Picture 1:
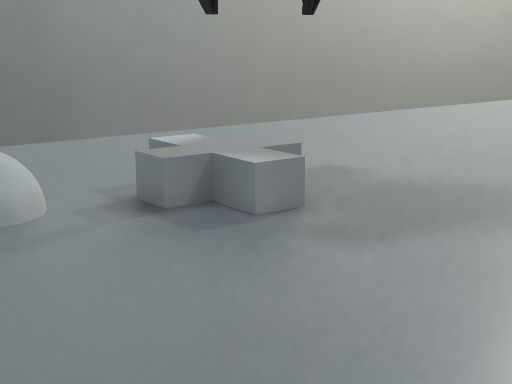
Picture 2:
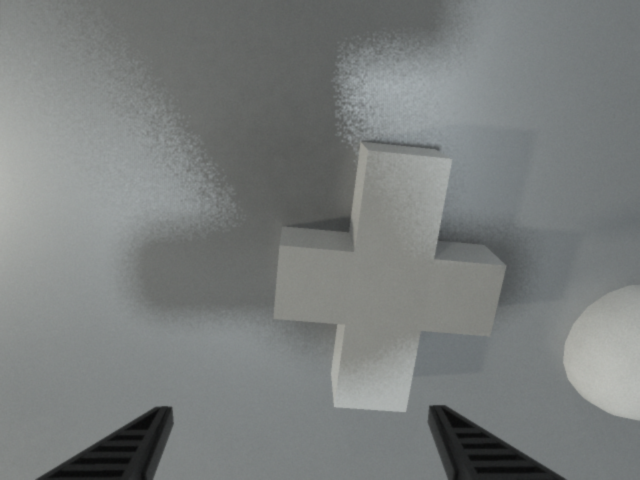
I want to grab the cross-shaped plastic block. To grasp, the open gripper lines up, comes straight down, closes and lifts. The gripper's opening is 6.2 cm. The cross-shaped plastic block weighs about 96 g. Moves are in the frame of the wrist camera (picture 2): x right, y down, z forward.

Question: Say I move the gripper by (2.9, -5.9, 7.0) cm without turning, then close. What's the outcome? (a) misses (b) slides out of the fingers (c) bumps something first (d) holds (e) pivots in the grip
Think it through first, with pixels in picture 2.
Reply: Open fingertips: (303, 194) and (465, 196)
Their height above the table: 0.5 cm
Way in: clear.
The fingers overlap it by 1.8 cm from their tips.
Width at the pads: 2.8 cm
Once gripped, the pads press on it head-on.
Weight: about 96 g
Center of mass: (383, 280), 3.3 cm horizontally from the middle of where it's gripped
The pads can hold that.
Answer: d

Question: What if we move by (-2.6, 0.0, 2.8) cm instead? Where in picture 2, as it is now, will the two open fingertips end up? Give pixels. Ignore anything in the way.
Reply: (113, 383) and (322, 382)

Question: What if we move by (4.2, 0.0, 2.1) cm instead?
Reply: (342, 389) and (559, 388)

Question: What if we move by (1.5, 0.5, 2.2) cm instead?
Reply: (248, 407) and (465, 406)

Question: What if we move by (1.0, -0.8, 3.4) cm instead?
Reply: (236, 351) and (435, 350)

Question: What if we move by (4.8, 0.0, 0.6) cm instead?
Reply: (368, 407) and (608, 405)

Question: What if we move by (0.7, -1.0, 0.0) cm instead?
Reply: (200, 372) and (454, 371)

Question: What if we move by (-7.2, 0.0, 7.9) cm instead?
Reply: (47, 346) and (205, 346)

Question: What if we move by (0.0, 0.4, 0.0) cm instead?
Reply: (173, 431) and (428, 429)
